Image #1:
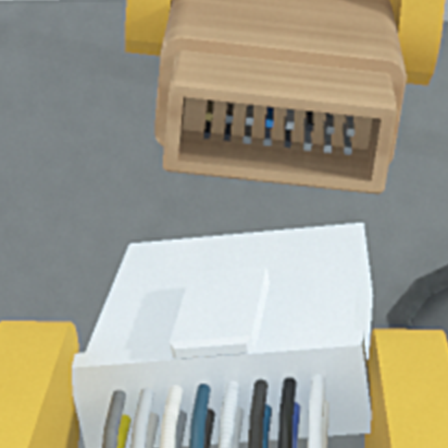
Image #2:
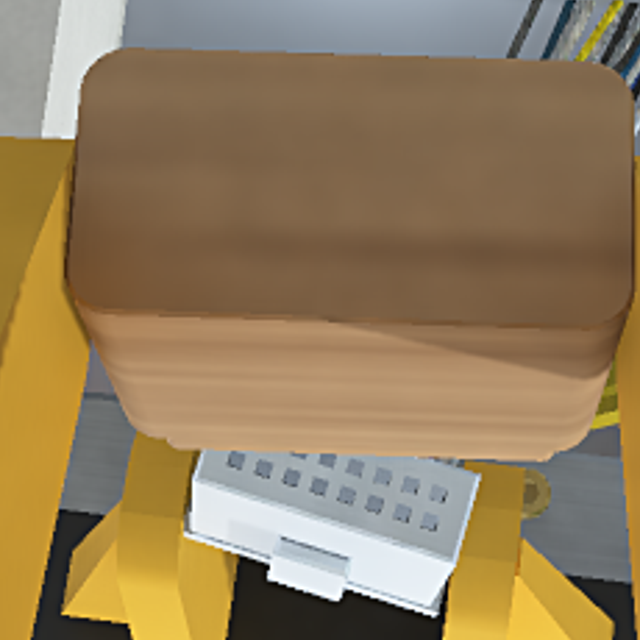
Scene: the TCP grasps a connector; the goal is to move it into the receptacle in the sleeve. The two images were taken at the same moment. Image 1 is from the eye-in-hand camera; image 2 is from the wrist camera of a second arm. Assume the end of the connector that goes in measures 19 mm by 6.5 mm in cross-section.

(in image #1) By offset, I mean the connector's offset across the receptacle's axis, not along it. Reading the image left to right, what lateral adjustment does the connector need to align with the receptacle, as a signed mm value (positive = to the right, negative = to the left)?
+2.1 mm
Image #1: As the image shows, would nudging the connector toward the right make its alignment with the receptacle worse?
No
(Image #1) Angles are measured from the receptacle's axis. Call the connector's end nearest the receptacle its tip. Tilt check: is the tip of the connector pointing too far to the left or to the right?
right
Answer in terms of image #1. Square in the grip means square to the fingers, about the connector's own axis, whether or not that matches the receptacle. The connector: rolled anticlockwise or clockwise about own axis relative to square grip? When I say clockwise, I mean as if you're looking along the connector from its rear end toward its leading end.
Anticlockwise
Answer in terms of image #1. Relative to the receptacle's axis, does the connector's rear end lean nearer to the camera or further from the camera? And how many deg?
0°
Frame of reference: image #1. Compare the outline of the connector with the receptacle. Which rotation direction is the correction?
Clockwise
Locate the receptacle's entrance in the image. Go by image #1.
(278, 139)
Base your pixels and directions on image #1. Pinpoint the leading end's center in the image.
(251, 268)
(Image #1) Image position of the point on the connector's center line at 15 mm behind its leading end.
(230, 359)
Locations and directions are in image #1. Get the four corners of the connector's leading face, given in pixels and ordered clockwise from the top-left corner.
(130, 242), (363, 221), (372, 293), (144, 312)
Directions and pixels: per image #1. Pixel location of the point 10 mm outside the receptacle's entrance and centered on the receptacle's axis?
(278, 180)
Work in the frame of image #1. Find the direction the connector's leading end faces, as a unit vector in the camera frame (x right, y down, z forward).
[0.10, -0.45, 0.89]
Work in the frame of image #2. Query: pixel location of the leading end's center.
(337, 476)
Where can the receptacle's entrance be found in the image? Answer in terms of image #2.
(362, 374)
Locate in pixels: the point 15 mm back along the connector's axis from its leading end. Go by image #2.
(325, 518)
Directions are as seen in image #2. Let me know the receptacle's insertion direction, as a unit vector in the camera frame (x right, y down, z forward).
[-0.02, -0.39, -0.92]
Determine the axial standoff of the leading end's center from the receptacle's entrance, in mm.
28.4
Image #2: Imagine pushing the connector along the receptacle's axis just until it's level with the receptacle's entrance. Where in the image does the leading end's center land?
(326, 373)
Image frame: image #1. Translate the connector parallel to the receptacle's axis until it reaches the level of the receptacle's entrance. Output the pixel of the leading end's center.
(257, 137)
